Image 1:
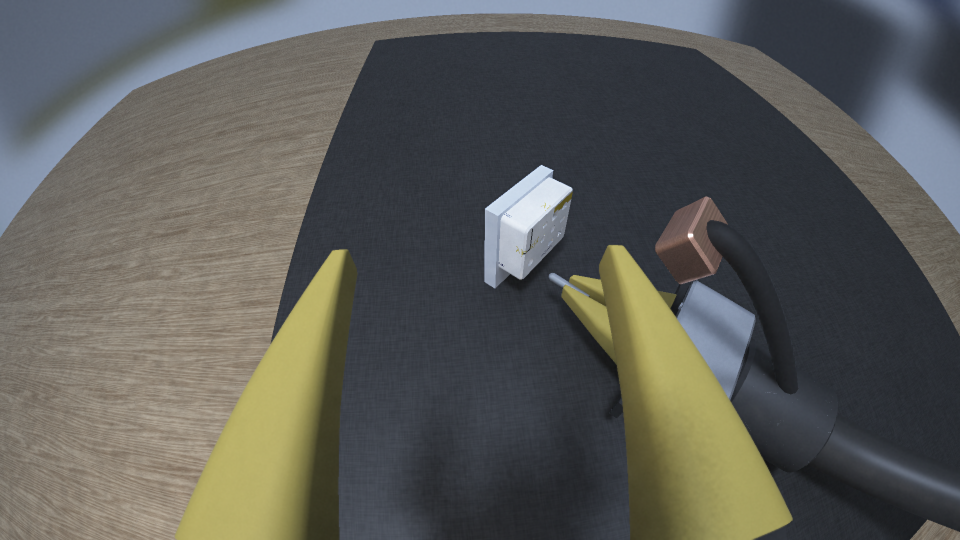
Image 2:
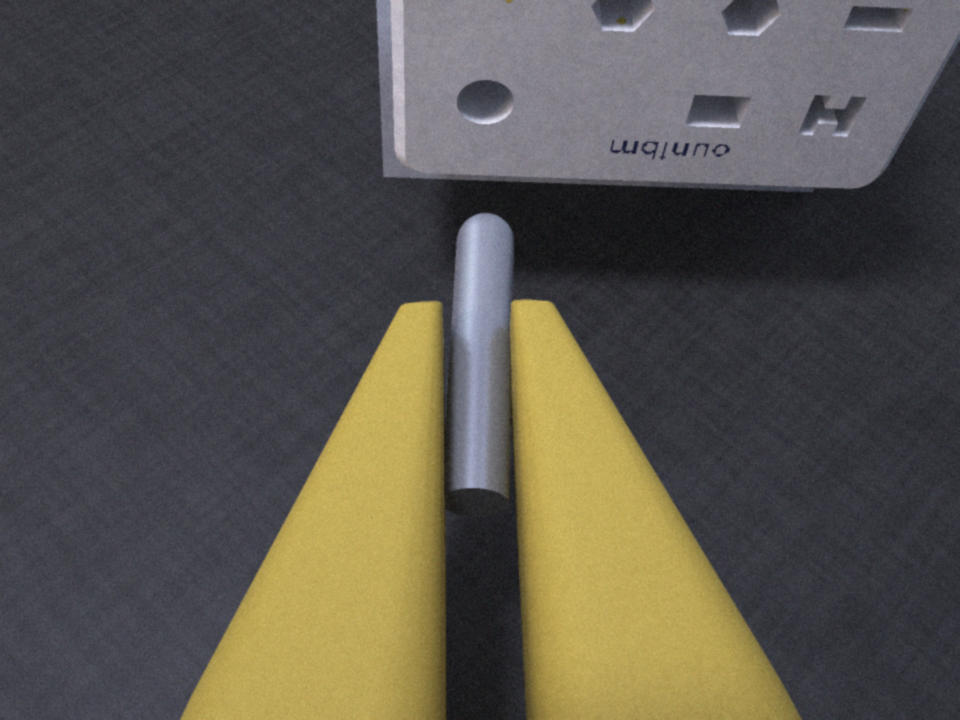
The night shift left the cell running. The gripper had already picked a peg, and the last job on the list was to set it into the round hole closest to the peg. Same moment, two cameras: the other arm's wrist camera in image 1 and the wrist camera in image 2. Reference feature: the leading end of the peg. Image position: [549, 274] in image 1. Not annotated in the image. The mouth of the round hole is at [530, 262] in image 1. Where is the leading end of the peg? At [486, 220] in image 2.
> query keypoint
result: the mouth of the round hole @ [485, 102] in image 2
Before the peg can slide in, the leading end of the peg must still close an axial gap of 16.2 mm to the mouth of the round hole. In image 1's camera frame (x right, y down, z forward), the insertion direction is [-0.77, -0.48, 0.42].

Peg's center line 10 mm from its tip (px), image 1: [561, 282]
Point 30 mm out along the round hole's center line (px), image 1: [566, 283]
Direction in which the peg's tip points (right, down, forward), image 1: [-0.74, -0.51, 0.44]
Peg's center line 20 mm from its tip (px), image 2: [479, 382]
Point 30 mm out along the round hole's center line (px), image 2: [487, 318]
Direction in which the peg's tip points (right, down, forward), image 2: [0.03, -0.84, 0.55]
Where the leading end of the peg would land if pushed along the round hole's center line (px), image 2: [485, 113]
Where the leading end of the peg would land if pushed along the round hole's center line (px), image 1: [530, 263]
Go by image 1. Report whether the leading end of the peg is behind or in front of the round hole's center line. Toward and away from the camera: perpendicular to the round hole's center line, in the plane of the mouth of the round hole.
Behind
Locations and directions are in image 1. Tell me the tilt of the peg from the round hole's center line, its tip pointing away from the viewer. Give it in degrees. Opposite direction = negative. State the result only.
1
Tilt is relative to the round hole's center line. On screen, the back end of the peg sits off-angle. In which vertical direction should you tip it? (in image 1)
Up
